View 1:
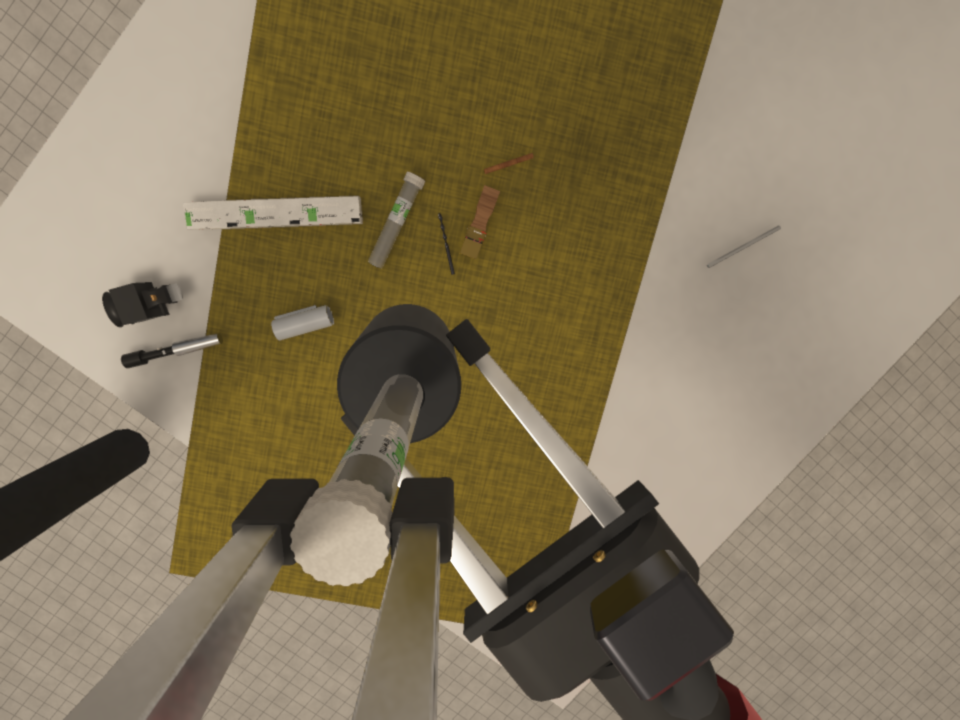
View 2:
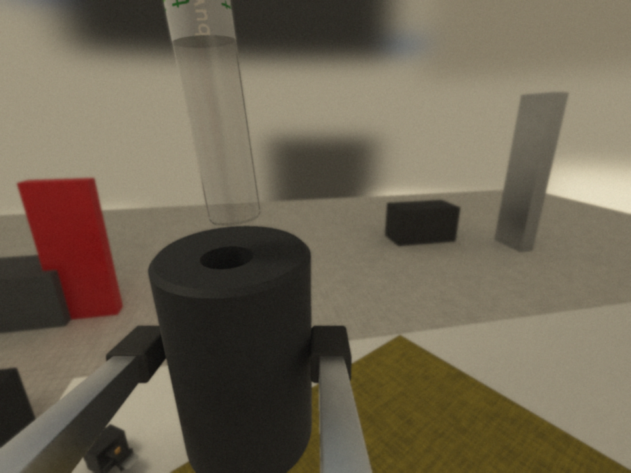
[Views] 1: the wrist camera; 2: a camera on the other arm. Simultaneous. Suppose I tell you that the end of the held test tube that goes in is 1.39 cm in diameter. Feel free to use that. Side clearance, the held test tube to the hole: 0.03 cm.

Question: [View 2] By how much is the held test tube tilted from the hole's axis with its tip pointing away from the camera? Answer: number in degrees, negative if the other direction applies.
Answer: -3
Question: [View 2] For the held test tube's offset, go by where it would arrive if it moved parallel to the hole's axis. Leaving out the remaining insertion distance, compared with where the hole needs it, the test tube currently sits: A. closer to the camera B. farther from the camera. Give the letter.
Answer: B
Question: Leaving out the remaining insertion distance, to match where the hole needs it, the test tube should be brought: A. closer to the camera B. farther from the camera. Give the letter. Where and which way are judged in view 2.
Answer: A
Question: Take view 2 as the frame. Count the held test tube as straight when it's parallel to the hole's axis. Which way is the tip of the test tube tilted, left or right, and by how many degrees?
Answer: Right, 4 degrees
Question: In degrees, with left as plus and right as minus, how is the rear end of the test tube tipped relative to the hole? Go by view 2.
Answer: +4°
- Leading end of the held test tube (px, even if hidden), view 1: (402, 393)
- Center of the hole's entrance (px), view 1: (405, 396)
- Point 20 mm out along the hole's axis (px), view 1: (402, 414)
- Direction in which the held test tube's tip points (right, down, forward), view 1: [-0.02, -0.25, 0.97]
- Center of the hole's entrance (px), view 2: (227, 257)
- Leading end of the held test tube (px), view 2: (235, 218)
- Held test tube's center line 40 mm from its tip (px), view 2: (206, 52)
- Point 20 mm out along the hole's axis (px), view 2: (219, 185)
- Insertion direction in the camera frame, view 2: [0.00, 0.93, 0.38]
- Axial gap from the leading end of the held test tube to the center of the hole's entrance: 10.1 mm
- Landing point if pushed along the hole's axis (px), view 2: (238, 251)
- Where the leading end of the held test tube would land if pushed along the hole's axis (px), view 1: (404, 385)
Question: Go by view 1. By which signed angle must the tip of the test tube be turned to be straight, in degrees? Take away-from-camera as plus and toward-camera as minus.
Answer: +3°
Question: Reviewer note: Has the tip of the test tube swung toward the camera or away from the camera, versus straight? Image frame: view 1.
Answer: The tip has swung 3° toward the camera.
